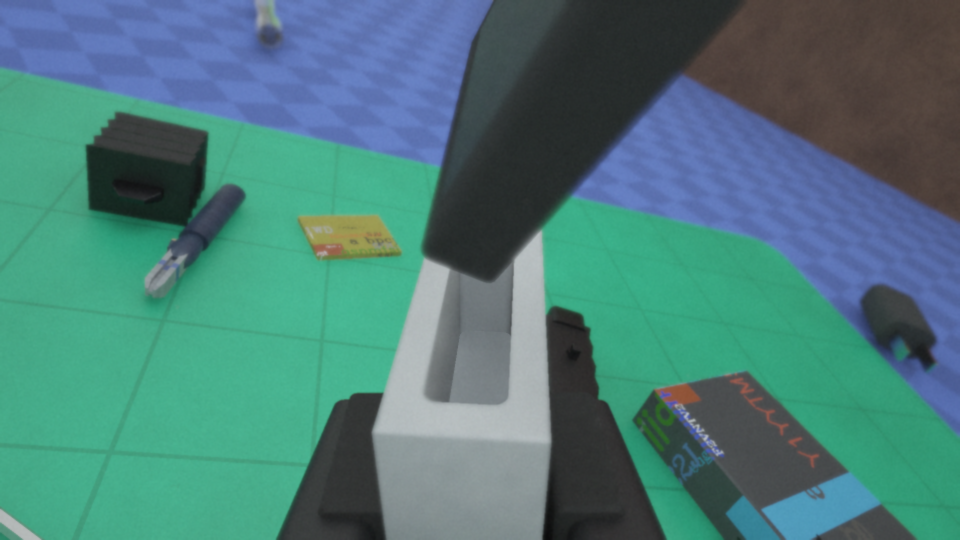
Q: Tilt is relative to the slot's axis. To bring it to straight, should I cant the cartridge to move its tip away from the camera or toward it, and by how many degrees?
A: Tip toward the camera, 25°

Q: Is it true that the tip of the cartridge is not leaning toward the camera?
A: Yes

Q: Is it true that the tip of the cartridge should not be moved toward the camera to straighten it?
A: No

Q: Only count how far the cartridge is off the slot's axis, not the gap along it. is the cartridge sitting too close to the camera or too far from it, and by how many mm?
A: too far from the camera, 3.4 mm

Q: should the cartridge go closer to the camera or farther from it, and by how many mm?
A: closer to the camera, 3.4 mm

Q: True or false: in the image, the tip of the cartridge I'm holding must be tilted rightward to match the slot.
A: True

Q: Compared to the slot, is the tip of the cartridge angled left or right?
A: Left.

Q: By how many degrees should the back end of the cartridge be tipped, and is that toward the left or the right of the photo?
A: 25°, toward the left.
